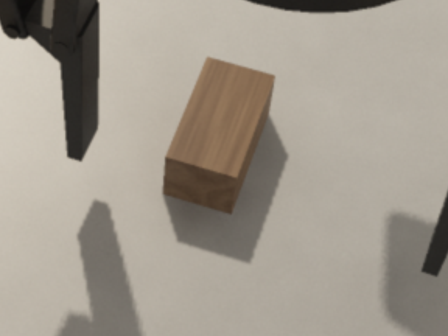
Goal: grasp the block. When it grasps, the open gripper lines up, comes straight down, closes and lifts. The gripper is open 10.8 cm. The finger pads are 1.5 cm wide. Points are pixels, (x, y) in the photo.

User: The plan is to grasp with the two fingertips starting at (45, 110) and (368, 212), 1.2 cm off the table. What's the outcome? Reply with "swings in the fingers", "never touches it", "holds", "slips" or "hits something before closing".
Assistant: holds
